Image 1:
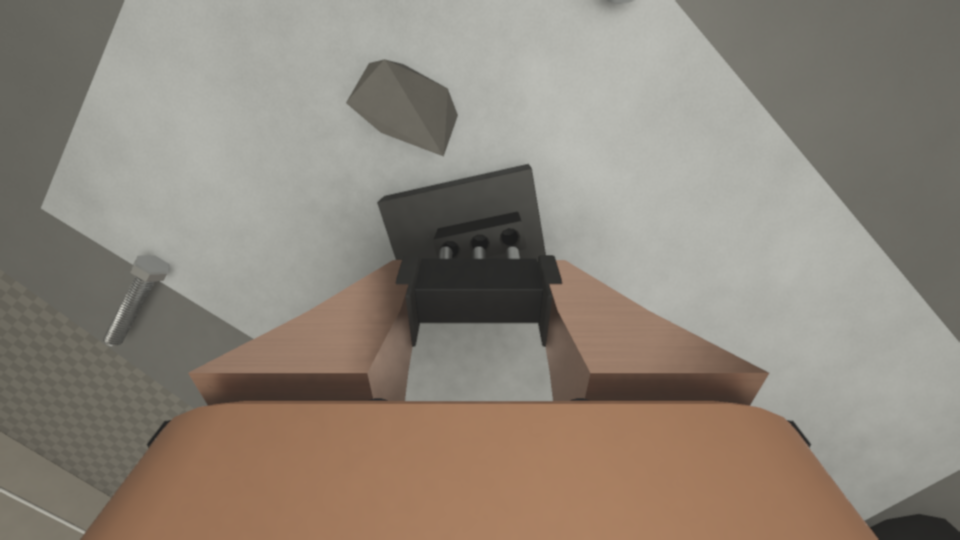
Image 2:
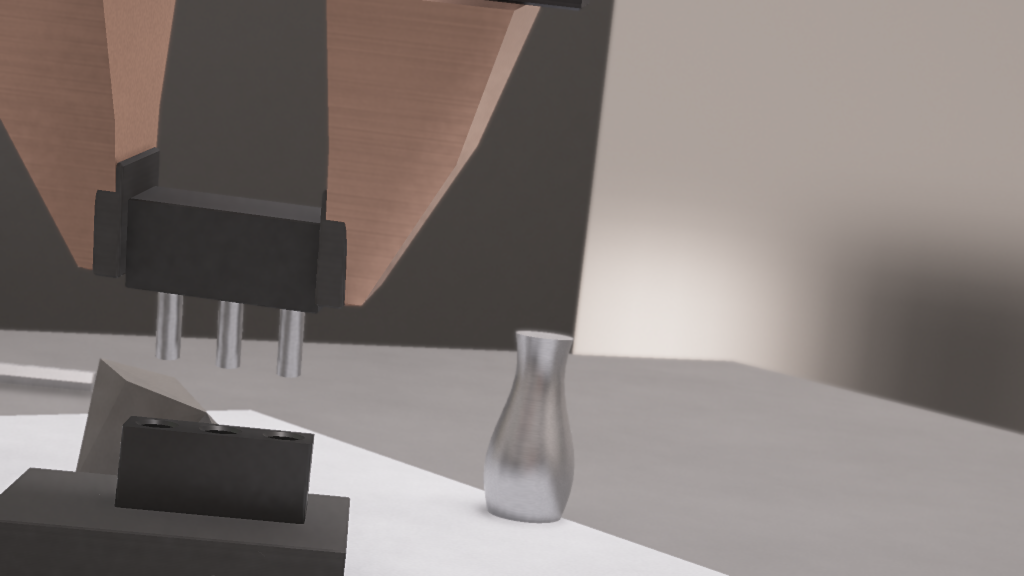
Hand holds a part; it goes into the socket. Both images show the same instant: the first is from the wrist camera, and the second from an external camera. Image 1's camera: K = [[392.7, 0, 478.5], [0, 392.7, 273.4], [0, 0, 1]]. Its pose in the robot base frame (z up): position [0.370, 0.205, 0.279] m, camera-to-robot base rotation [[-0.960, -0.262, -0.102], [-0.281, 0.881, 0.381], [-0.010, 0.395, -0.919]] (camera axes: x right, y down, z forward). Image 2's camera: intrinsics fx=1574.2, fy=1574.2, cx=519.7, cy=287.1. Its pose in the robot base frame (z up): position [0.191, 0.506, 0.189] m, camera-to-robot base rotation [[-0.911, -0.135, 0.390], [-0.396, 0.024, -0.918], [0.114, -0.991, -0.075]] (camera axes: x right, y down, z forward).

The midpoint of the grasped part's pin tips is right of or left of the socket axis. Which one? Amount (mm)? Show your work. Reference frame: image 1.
Leading end at [478, 252], socket at [479, 244]
Gap along the axis ≈ 12.4 mm
Pushed straight in, it lands at [479, 241]
Its miss has a component of 0.7 px left
Scale that way ≈ 2.55 px/mm
Offset = 0.7 / 2.55 = 0.3 mm
=> 0.3 mm left

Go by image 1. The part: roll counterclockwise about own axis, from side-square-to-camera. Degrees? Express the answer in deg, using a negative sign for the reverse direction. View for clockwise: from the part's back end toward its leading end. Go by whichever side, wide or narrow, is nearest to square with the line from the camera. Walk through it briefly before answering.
Across its leading end, its midline runs from [439, 252] to [518, 252]
Square to the camera, that would run from [439, 252] to [518, 252]
So it's rolled about 0°
=> 0

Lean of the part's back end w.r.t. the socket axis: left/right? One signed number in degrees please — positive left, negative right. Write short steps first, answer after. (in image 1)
Leading end at [478, 252]
30 mm back along its center line: [478, 304]
If it were straight, that would be at [477, 287]
The difference has a component of 1.5 px right
At about 3.39 px/mm, that's 1.5 / 3.39 = 0.4 mm
Its back end leans asin(0.4 / 30) = 1° that way, so its leading end points left
=> -1

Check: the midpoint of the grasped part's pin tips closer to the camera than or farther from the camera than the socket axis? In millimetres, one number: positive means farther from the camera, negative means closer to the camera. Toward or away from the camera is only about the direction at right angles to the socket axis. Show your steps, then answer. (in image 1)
Image 1: leading end at [478, 252], socket at [479, 244]
Image 2: leading end at [227, 364], socket at [220, 429]
Let g be the gap along the axis, d the offset away from image 1's camera, and s the offset to the right in image 1
s ≈ -0.3 mm
In image 1 it looks 2.9 mm out along the axis: 0.32 g + 0.95 d = 2.9
In image 2 it looks 12.4 mm out along the axis: 0.98 g - 0.17 d - 0.06 s = 12.4
Solving: g = 12.4 mm, d = -1.1 mm
=> -1.1

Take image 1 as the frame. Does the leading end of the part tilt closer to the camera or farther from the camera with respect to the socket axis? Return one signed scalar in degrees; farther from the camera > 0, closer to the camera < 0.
-11

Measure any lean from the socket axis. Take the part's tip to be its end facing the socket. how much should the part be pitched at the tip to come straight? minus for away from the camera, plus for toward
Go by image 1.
-11°

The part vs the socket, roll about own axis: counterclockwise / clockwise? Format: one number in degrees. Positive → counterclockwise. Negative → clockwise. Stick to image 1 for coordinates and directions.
-12

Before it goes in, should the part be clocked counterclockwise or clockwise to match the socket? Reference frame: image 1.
counterclockwise
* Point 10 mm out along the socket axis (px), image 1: [479, 253]
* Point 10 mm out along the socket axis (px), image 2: [225, 378]
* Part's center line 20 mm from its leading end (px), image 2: [233, 264]
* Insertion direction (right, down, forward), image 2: [-0.11, 0.99, 0.07]
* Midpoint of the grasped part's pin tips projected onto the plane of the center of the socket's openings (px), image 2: [221, 428]

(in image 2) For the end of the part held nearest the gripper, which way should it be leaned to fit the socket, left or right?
right

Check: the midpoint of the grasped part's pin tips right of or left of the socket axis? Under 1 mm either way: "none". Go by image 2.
none
